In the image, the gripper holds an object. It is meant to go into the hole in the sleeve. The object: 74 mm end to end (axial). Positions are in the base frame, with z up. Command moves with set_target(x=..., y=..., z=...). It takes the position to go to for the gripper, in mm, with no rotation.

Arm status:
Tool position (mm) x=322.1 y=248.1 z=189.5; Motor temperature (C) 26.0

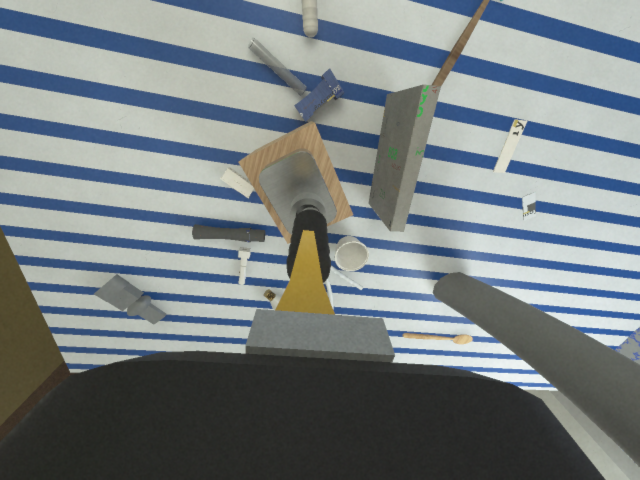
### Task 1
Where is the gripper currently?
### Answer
x=322.1 y=248.1 z=189.5
